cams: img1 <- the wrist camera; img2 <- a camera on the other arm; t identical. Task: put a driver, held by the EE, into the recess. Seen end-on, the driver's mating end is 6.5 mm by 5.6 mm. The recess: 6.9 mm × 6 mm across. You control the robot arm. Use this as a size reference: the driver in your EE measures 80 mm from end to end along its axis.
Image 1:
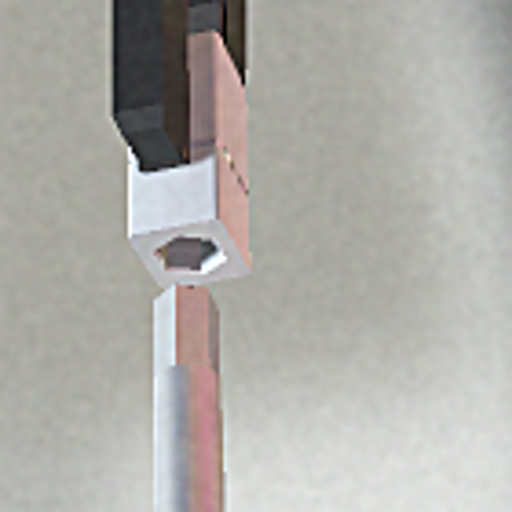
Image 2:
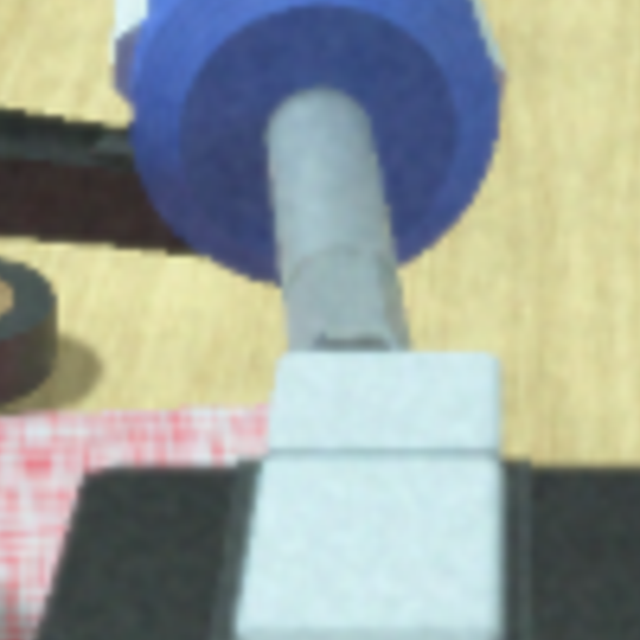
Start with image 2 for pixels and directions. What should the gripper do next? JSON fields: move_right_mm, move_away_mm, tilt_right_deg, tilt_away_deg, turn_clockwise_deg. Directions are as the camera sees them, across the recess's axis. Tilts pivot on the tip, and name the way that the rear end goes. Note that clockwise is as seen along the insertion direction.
{"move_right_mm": 2.0, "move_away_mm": -0.4, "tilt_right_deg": 6, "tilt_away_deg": -3, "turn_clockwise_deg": 1}
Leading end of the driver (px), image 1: (186, 301)
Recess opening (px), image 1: (190, 255)
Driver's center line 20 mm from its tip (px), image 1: (188, 472)
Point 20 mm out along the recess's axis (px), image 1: (191, 432)
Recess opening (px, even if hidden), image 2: (390, 443)
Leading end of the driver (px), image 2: (355, 381)
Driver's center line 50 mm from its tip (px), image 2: (306, 52)
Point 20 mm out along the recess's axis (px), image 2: (404, 258)
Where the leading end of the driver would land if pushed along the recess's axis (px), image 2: (348, 447)
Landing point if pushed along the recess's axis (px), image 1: (185, 244)
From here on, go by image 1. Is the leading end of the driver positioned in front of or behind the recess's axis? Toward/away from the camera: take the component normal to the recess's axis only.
In front
